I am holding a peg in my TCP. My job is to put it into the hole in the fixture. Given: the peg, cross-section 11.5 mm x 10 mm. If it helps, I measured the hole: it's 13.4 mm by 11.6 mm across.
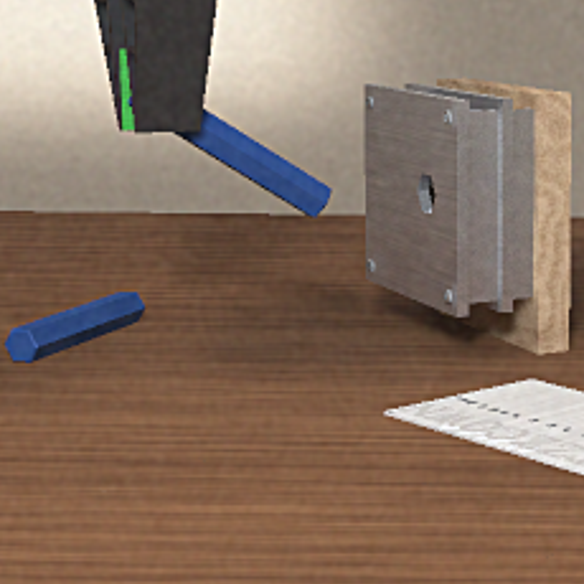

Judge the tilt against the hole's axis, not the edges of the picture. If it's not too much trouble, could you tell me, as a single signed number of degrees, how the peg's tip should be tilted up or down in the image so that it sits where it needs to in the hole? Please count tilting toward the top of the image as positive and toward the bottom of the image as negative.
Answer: +34°

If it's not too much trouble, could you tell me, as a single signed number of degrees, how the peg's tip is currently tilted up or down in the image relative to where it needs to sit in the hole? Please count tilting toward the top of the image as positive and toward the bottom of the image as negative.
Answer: -34°
